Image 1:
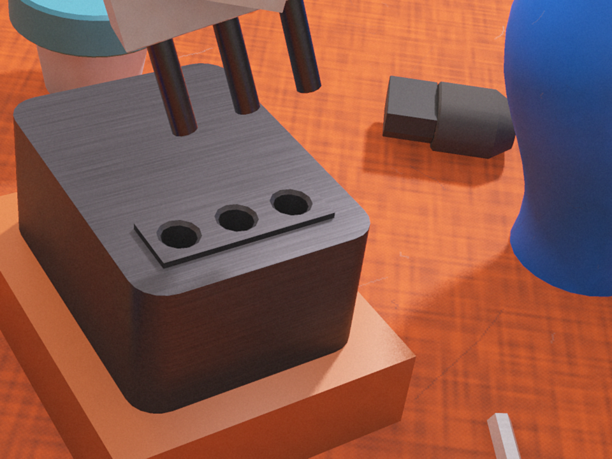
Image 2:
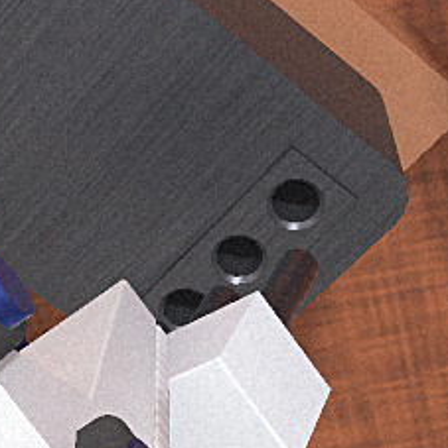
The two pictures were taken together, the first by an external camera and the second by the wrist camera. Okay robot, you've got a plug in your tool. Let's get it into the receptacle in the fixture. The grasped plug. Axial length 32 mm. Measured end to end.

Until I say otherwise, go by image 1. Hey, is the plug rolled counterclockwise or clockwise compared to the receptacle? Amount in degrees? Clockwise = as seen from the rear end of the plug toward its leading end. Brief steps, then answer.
Across its leading end, its midline runs from (173,133) to (319,83)
Matched to the receptacle, that would run from (179,139) to (313,78)
So it's rolled about 12° clockwise
Final answer: 12 degrees clockwise
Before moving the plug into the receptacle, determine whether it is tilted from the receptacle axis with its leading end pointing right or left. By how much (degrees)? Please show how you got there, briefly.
Leading end at (247,108)
20 mm back along its center line: (221,6)
If it were straight, that would be at (257,9)
The difference has a component of 35.5 px left
At about 5.87 px/mm, that's 35.5 / 5.87 = 6.0 mm
Its rear end leans asin(6.0 / 20) = 17° that way, so its leading end points right
Final answer: 17 degrees right
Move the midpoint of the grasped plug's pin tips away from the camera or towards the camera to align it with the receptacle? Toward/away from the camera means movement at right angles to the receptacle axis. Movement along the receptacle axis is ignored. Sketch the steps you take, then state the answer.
Image 1: leading end at (247,108), receptacle at (236,217)
Image 2: leading end at (224,301), receptacle at (239,259)
Let g be the gap along the axis, d the offset away from image 1's camera, and s the offset to the right in image 1
s ≈ 0.1 mm
In image 1 it looks 19.9 mm out along the axis: 0.79 g + 0.62 d = 19.9
In image 2 it looks 5.3 mm out along the axis: 0.51 g - 0.82 d - 0.26 s = 5.3
Solving: g = 20.4 mm, d = 6.2 mm
Final answer: Towards
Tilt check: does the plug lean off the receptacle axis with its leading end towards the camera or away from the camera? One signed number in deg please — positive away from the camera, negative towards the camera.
-5
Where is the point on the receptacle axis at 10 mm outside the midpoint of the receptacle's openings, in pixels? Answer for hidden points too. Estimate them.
(240,174)
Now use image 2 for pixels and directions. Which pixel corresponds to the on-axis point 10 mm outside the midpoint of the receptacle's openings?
(238,297)
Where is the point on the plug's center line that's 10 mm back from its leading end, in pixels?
(196,345)
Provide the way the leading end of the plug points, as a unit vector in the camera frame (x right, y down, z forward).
[0.38, -0.41, 0.83]
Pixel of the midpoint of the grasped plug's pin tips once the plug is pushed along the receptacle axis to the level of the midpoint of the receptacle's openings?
(227,223)
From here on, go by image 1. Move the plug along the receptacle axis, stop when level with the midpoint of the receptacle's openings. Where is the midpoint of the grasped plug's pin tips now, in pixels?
(239,197)
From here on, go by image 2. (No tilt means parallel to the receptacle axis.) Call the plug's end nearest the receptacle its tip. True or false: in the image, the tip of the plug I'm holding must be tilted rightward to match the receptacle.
False
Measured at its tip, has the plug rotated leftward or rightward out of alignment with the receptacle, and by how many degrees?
Rightward, 18°
